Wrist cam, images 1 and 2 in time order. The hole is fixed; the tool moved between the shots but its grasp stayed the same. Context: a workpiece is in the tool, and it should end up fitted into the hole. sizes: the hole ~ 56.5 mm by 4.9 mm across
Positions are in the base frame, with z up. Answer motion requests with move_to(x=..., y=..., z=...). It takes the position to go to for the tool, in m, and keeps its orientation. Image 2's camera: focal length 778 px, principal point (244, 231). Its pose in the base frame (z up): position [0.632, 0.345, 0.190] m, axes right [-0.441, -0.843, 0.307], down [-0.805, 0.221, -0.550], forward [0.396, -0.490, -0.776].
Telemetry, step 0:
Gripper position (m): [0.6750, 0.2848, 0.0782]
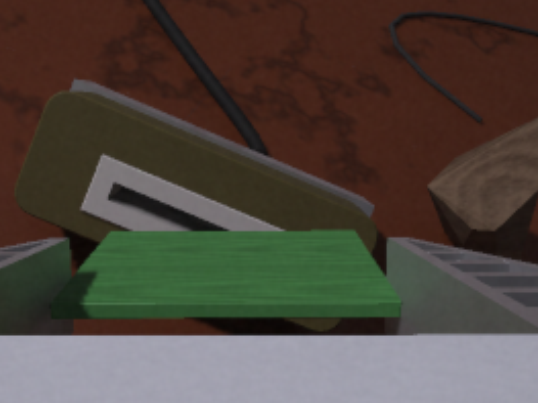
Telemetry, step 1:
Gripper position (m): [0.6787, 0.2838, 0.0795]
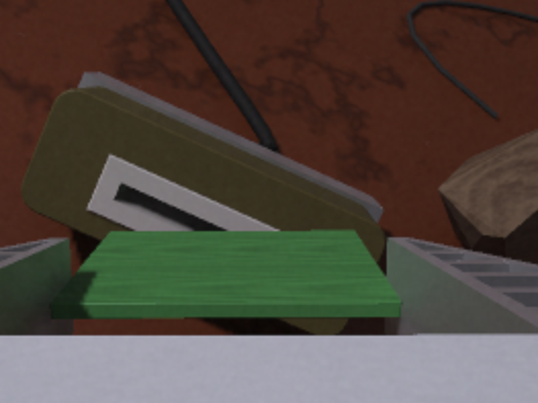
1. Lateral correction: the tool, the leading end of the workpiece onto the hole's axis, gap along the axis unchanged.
move_to(x=0.6766, y=0.2883, z=0.0739)

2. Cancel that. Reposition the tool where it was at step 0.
move_to(x=0.6750, y=0.2848, z=0.0782)

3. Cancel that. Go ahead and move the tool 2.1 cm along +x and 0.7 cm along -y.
move_to(x=0.6997, y=0.2768, z=0.0795)
